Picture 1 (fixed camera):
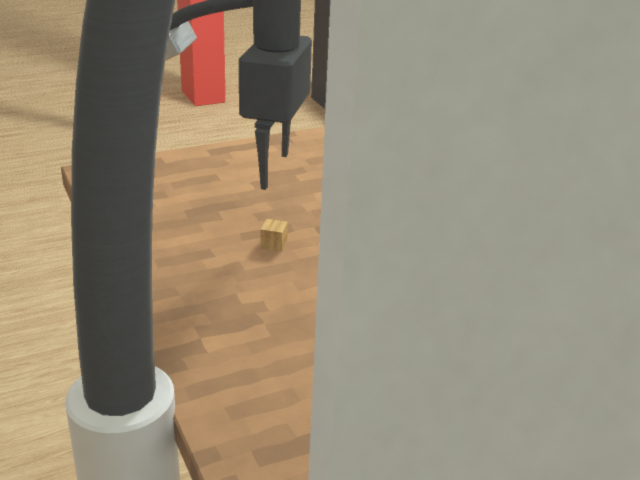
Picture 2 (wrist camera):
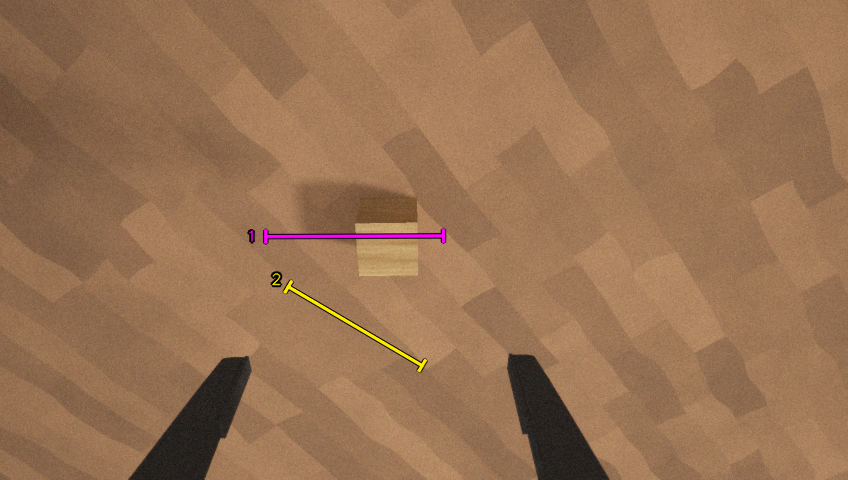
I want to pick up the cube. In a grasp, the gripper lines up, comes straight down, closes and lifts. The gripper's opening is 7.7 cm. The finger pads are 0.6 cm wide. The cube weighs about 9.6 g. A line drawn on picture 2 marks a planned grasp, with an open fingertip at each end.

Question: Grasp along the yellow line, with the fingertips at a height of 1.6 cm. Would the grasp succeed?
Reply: No
